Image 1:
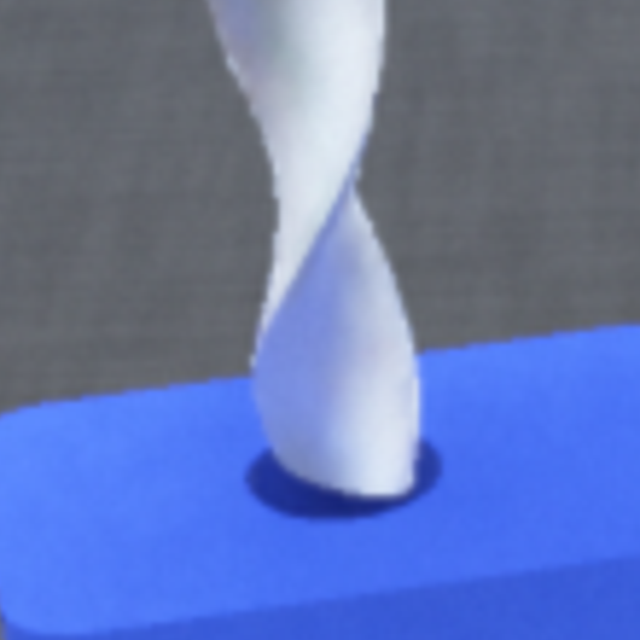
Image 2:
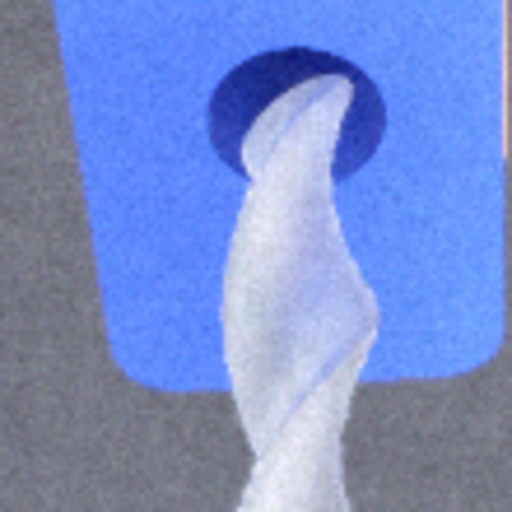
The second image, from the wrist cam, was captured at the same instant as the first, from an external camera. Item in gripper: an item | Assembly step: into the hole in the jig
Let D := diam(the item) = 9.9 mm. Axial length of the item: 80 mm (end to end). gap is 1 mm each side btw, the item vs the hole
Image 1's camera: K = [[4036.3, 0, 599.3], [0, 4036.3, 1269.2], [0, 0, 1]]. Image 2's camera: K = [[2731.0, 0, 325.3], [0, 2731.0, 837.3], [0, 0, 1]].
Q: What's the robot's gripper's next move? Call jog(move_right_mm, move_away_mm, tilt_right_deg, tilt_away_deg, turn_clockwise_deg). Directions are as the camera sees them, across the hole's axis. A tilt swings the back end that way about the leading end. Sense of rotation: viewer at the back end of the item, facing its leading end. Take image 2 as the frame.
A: jog(0.0, 0.0, 0, 0, 0)
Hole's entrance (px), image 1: (344, 471)
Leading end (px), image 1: (343, 469)
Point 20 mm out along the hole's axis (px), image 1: (312, 159)
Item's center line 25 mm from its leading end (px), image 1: (303, 74)
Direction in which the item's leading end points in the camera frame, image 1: [0.05, 0.76, 0.64]
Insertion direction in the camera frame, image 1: [0.05, 0.76, 0.64]
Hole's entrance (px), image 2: (296, 120)
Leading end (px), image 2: (296, 122)
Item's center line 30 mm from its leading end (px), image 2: (304, 454)
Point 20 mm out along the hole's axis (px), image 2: (301, 334)
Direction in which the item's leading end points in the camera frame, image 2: [-0.02, -0.81, 0.58]
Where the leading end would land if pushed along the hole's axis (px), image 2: (296, 120)
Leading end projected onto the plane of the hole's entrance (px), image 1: (344, 471)
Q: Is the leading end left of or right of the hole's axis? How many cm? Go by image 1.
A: 0.00 cm
